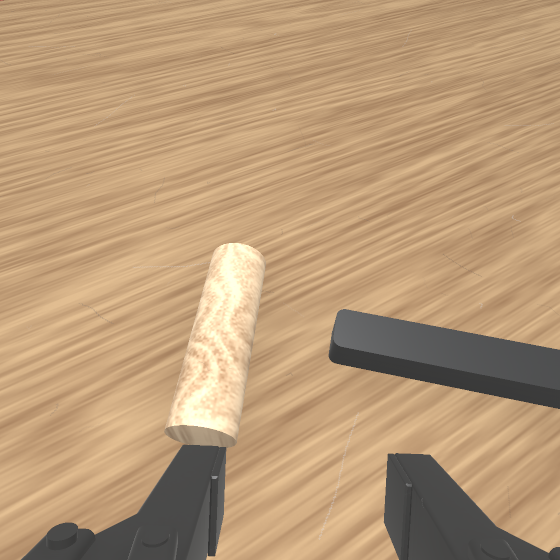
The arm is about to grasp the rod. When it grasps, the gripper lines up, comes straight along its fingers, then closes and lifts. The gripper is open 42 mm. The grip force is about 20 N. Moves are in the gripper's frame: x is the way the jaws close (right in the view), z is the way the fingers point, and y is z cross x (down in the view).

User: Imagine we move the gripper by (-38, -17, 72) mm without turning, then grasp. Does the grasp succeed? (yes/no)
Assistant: no

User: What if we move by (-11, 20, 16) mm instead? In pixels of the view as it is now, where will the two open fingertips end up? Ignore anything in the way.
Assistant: (194, 516) and (332, 522)
